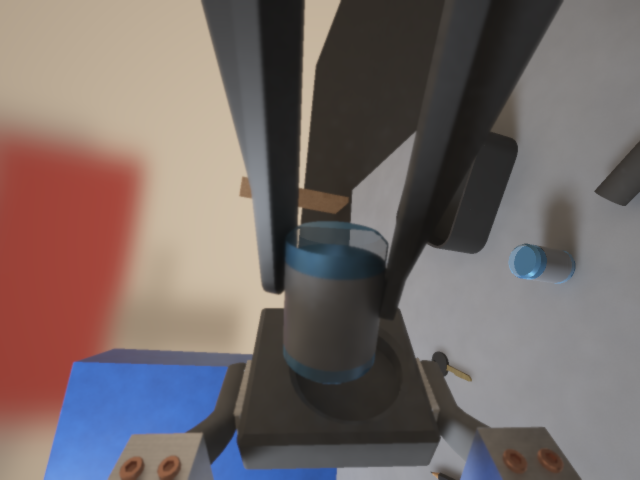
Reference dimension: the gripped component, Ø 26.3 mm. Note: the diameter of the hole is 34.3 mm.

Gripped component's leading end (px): [328, 355]
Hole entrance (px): [348, 362]
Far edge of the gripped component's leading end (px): [330, 334]
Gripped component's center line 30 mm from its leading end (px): [335, 259]
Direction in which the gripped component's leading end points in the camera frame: [-0.05, 0.95, 0.30]
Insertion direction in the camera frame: [-0.01, 0.84, 0.55]
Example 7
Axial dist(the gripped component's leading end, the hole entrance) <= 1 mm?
No
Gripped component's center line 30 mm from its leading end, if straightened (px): [330, 276]
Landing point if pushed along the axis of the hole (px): [327, 374]
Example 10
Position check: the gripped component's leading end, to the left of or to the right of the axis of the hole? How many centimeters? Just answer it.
Left, 0.63 cm
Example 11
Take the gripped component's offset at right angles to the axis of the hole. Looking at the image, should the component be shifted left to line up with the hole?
No
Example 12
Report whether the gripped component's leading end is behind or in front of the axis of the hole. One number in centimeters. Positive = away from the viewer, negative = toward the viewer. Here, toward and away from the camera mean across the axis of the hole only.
-0.50
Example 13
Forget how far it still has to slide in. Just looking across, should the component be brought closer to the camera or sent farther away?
farther away
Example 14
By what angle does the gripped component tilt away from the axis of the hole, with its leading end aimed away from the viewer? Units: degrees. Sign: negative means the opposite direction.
-16.1
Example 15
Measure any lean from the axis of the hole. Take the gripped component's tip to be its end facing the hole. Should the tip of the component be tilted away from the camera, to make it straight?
Yes
